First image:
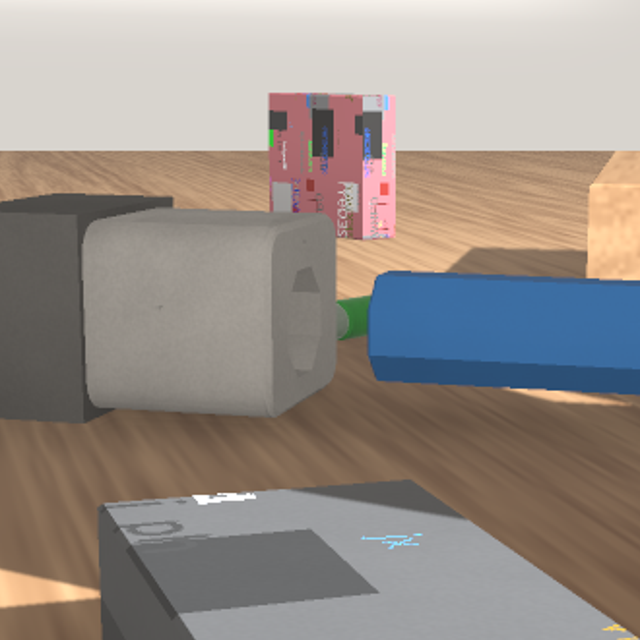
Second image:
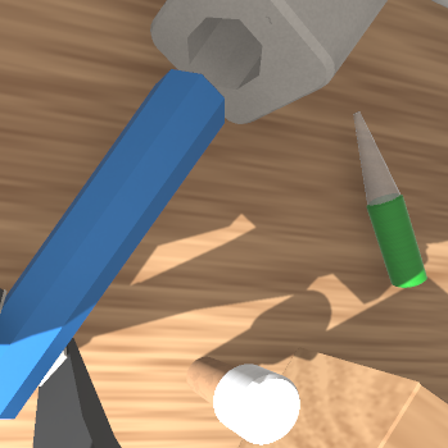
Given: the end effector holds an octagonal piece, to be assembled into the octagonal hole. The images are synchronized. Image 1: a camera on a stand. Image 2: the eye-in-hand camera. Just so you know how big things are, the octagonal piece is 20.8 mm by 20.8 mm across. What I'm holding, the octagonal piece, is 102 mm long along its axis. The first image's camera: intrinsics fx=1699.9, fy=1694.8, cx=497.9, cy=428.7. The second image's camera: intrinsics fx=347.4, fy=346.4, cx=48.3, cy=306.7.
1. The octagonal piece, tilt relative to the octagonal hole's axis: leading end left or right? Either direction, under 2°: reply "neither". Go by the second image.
neither
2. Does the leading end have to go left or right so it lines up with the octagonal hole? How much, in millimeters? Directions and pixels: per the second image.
0.0 mm
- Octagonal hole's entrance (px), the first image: (304, 321)
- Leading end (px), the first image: (380, 325)
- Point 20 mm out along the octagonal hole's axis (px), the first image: (402, 326)
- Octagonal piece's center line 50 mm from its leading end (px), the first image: (634, 337)
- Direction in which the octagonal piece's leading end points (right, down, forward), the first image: [-0.98, -0.06, 0.19]
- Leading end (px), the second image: (190, 101)
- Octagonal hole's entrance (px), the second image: (222, 56)
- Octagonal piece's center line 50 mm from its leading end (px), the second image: (87, 247)
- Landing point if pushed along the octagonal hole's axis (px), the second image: (222, 56)
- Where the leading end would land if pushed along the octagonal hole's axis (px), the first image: (304, 321)
